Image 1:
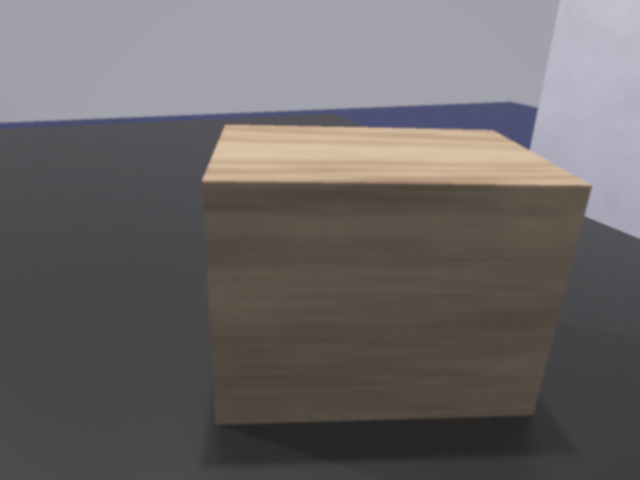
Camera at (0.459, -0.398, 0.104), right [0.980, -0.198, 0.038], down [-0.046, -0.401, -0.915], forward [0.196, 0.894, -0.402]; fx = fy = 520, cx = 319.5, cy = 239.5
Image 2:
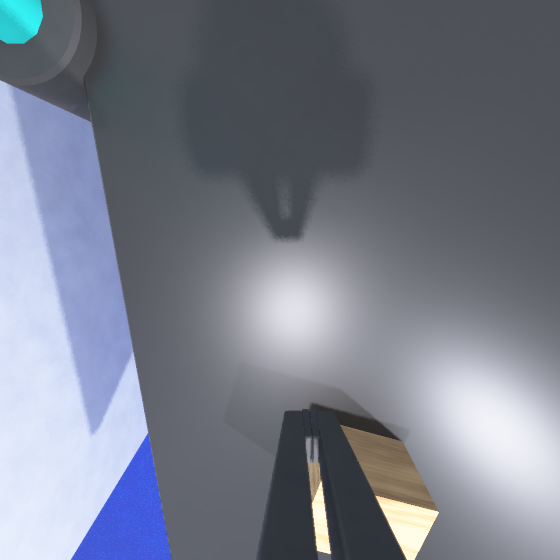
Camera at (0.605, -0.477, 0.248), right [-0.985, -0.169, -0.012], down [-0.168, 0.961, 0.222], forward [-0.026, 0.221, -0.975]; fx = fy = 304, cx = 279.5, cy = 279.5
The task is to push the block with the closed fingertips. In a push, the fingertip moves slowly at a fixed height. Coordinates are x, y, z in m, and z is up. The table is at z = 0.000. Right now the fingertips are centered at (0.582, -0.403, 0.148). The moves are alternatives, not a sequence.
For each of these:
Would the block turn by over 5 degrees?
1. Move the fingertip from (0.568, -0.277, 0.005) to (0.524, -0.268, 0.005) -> No.
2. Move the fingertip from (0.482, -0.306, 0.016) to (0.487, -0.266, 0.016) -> Yes.
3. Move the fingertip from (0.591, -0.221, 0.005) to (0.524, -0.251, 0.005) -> No.
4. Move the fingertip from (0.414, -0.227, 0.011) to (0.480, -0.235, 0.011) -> Yes.
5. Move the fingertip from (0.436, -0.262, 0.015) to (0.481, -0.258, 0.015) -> No.
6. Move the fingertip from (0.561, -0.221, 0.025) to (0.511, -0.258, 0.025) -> Yes.
